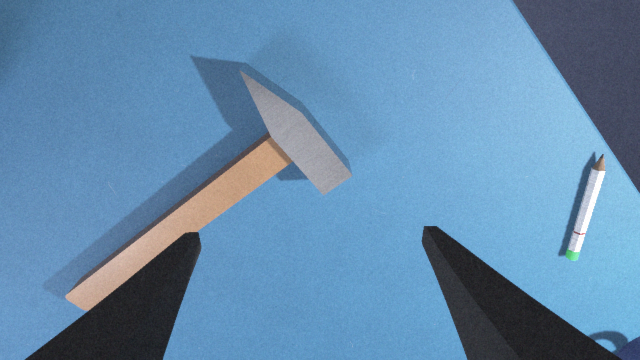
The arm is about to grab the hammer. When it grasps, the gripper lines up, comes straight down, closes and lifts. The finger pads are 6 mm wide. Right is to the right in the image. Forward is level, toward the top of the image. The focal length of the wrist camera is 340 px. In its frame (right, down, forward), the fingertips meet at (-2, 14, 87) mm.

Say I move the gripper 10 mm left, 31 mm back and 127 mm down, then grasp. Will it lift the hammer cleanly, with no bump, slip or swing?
No

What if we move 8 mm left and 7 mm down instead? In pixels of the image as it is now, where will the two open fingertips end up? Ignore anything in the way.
(177, 223) and (385, 218)

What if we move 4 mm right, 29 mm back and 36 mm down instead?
(248, 243) and (394, 239)

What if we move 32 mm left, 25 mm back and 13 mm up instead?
(72, 355) and (300, 347)

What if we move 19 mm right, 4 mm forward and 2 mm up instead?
(275, 229) and (503, 224)

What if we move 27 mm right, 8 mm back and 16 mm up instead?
(307, 309) and (557, 301)

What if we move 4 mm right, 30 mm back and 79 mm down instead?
(262, 190) and (376, 188)

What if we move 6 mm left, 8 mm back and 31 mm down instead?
(212, 203) and (376, 199)
